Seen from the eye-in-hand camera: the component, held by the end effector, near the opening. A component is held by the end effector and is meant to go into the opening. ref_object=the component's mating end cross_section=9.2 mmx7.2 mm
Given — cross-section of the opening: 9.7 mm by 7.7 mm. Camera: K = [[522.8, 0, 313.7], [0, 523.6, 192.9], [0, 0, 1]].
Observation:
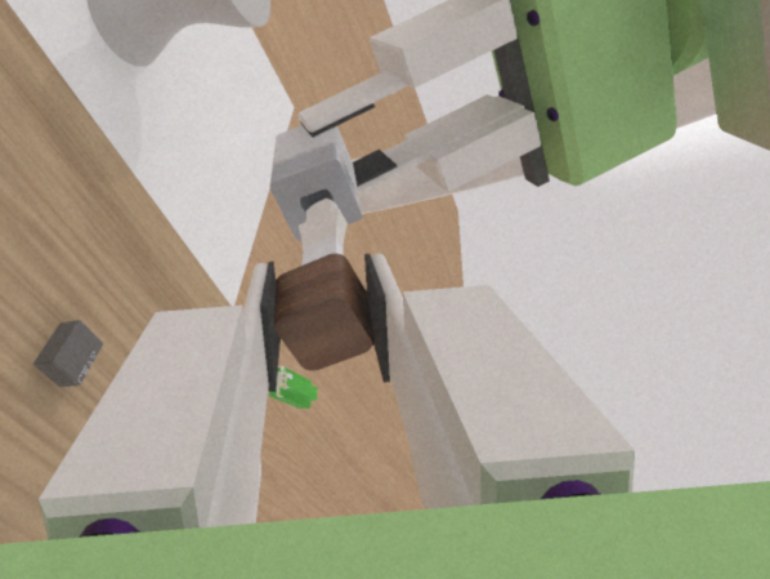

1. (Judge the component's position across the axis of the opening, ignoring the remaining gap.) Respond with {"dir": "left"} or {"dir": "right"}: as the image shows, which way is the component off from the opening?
{"dir": "right"}
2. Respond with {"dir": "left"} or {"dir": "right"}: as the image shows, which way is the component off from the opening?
{"dir": "right"}
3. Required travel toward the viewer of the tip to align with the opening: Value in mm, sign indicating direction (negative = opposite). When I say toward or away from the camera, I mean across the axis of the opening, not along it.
-1
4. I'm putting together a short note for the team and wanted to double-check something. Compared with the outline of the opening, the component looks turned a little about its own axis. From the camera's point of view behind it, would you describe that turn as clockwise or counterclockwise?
Counterclockwise
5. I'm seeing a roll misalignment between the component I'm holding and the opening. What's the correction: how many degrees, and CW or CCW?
5° CW
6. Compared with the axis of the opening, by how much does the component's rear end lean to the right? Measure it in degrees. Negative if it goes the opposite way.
-1
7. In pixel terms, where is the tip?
(322, 204)
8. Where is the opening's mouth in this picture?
(316, 202)
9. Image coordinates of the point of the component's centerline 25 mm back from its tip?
(323, 255)
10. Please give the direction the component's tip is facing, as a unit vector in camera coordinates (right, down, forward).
[0.01, -0.48, 0.88]
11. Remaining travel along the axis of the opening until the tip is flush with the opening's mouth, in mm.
3 mm
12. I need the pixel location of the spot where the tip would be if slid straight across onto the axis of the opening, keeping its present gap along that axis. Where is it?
(316, 206)
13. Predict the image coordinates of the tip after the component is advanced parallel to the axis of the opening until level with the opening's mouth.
(322, 199)
